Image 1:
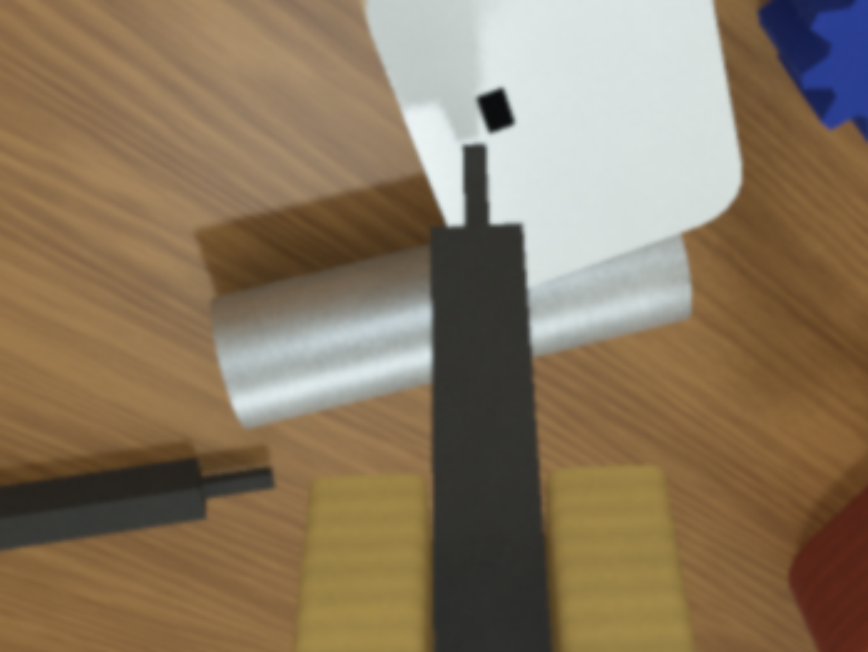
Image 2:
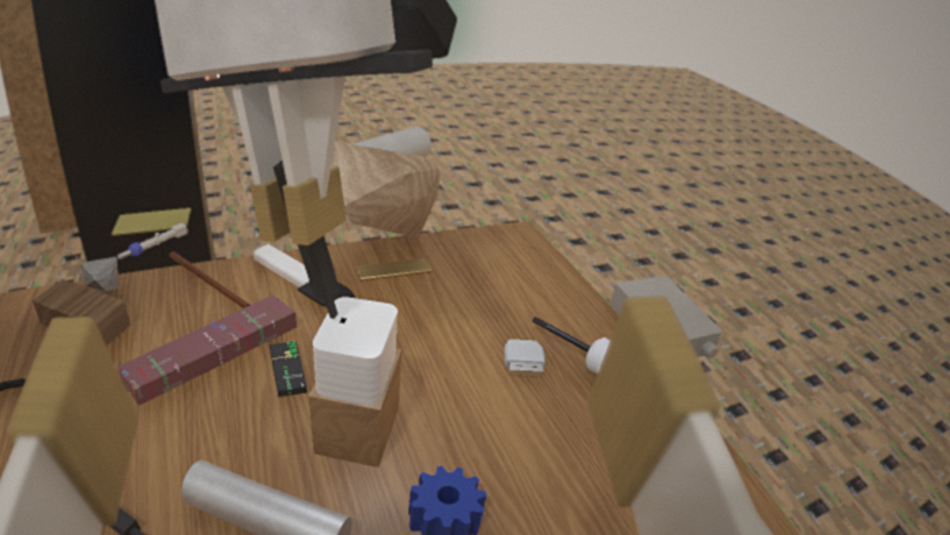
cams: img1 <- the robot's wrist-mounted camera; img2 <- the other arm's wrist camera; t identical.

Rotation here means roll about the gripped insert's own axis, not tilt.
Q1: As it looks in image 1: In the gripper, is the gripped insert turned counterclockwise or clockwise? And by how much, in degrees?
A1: counterclockwise, 0.6°
